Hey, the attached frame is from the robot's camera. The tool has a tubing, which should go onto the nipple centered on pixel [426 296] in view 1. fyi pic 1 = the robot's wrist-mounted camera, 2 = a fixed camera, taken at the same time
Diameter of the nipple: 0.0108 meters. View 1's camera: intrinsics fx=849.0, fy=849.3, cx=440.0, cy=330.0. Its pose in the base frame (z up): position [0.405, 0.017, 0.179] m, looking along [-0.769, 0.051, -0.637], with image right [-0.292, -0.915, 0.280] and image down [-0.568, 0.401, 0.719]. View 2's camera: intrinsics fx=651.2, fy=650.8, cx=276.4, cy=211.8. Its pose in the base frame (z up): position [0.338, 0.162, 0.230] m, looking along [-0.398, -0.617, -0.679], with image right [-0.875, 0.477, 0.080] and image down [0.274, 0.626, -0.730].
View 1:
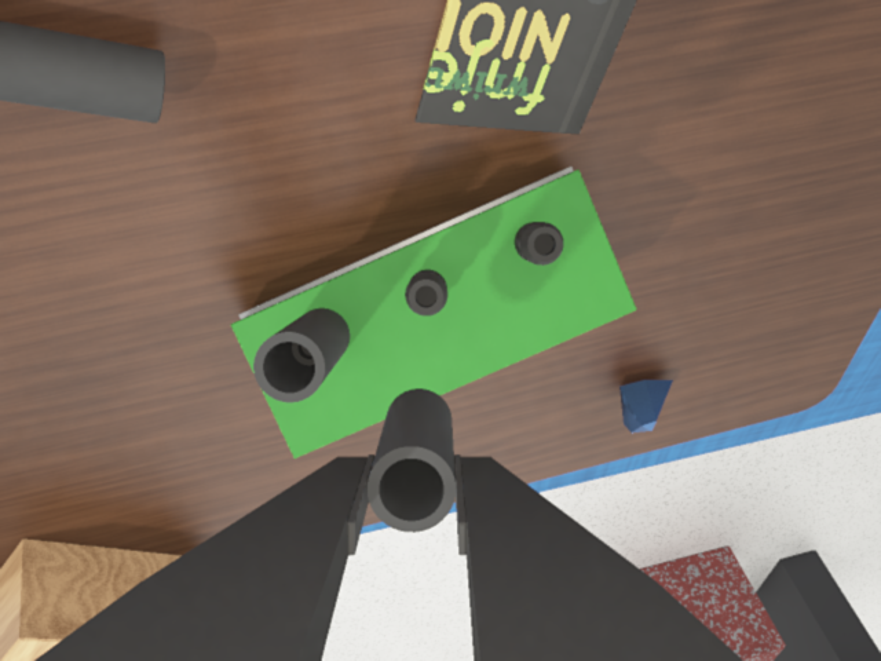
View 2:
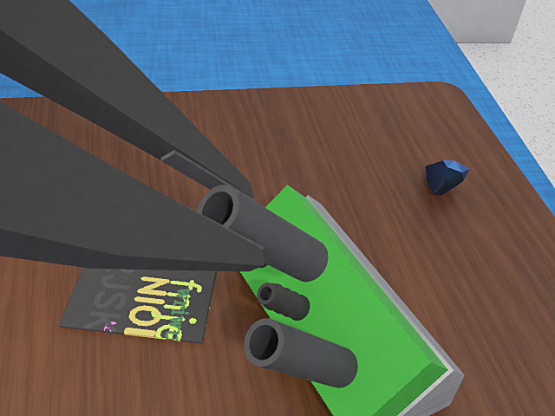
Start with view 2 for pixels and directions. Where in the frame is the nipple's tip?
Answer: (265, 293)
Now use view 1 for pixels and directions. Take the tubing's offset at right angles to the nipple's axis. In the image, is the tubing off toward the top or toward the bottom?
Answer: Bottom
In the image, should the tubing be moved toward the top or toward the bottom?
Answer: Top
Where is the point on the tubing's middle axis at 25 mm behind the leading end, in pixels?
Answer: (415, 449)
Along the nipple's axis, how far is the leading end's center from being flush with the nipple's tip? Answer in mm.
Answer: 13.9 mm
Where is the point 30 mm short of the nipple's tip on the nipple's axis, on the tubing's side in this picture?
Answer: (423, 309)
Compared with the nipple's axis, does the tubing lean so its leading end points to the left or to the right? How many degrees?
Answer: 0°
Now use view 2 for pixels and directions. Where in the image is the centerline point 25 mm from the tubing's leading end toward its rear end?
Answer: (268, 238)
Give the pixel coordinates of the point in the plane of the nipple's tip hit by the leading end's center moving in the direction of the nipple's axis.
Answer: (328, 271)
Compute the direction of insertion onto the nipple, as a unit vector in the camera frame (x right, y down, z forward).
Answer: [0.55, 0.34, 0.77]
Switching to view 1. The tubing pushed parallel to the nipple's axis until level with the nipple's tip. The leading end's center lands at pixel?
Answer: (420, 407)
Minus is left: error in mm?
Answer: -1.4 mm
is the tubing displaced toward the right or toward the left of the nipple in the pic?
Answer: toward the left
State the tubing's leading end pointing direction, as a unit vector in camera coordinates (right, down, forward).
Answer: [0.00, -0.13, 0.99]
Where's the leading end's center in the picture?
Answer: (419, 420)
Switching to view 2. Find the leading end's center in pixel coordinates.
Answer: (309, 260)
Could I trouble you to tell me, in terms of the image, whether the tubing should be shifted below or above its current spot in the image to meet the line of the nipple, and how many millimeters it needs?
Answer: Below, 17.4 mm
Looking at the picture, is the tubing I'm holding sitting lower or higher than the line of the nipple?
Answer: higher
